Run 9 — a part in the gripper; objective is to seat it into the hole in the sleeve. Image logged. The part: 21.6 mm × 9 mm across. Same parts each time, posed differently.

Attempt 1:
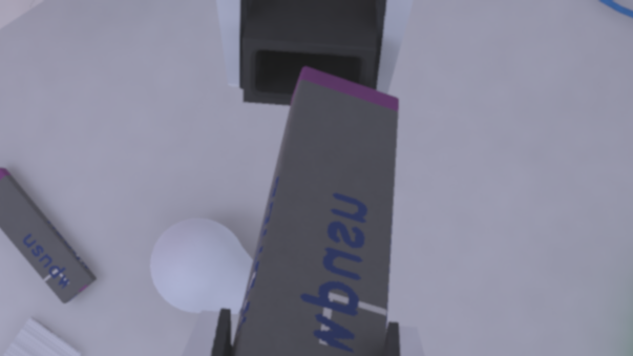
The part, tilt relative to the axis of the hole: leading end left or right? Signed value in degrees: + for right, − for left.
3
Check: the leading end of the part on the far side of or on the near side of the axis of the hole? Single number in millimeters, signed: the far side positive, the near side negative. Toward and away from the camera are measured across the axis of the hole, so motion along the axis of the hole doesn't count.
3
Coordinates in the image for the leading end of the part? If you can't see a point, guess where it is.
[345, 97]

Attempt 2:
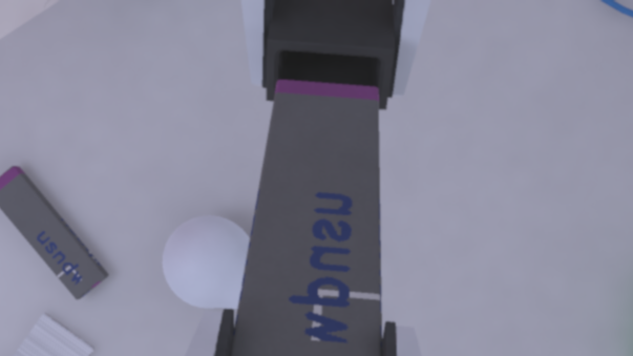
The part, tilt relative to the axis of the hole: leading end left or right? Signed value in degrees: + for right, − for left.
0
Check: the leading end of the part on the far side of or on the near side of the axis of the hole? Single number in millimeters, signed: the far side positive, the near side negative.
0
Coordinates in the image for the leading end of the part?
[326, 99]

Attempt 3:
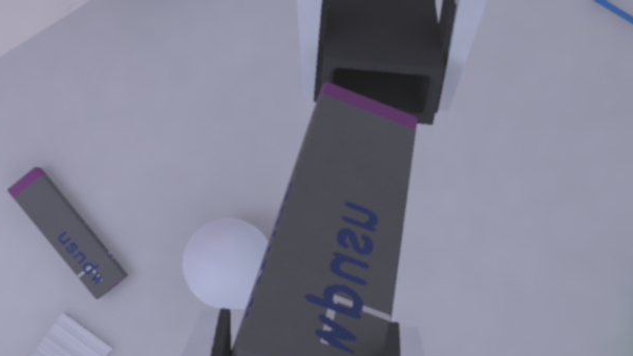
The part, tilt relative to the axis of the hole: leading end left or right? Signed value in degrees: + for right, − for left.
6
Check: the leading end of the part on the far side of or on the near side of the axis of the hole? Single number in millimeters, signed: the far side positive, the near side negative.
-4
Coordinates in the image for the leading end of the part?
[364, 115]

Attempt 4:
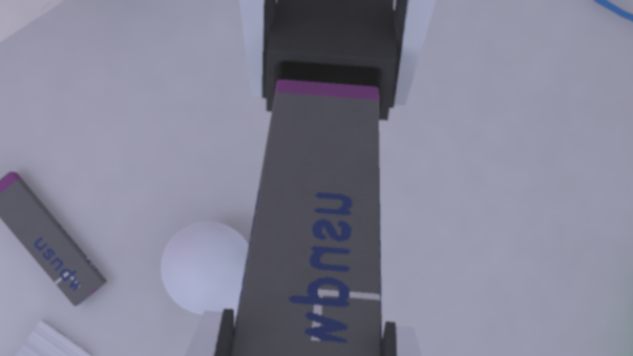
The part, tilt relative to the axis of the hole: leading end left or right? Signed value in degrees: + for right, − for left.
0
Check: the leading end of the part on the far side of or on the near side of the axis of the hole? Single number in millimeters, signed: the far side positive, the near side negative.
0
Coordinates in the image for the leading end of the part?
[326, 99]

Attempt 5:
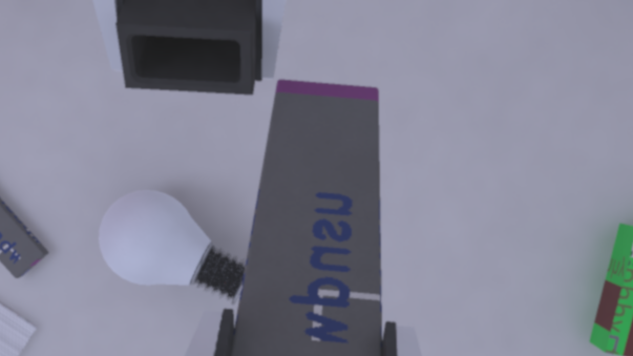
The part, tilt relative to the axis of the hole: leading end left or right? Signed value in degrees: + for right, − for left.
2
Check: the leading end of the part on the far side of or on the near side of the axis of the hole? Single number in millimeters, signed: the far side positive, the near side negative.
2
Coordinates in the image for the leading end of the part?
[326, 99]

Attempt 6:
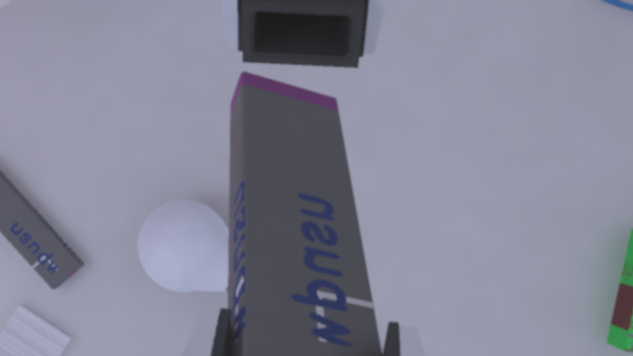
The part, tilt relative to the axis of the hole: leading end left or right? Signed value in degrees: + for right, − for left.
-4
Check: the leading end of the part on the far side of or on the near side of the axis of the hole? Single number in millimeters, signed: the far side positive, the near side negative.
4
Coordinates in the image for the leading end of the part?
[283, 100]
